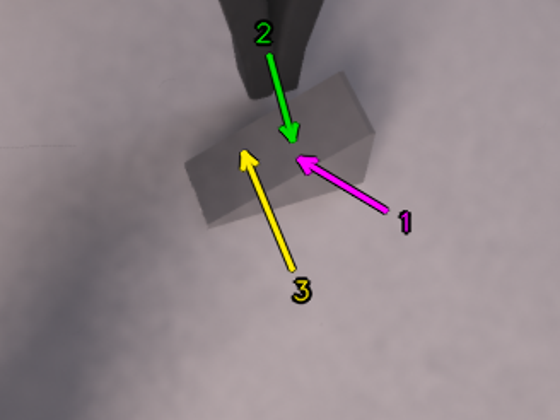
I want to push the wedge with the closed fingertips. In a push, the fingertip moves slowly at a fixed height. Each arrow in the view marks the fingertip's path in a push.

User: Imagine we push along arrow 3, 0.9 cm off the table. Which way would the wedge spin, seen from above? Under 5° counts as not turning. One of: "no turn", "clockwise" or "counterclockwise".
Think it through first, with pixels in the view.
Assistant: The push goes from [292, 269] to [244, 153].
In the view, it goes mostly up.
The center of mass is at [296, 152].
The push's line passes left of the center of mass.
Pushing up, left of the center of mass, turns it clockwise.
Answer: clockwise
